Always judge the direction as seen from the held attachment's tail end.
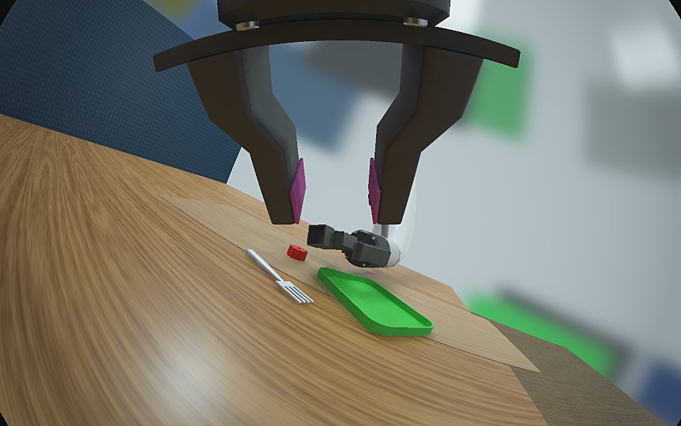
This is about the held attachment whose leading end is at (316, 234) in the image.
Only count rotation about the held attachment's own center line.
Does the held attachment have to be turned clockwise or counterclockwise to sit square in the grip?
counterclockwise
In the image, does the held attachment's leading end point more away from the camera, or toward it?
toward
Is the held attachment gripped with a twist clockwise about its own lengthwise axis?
yes
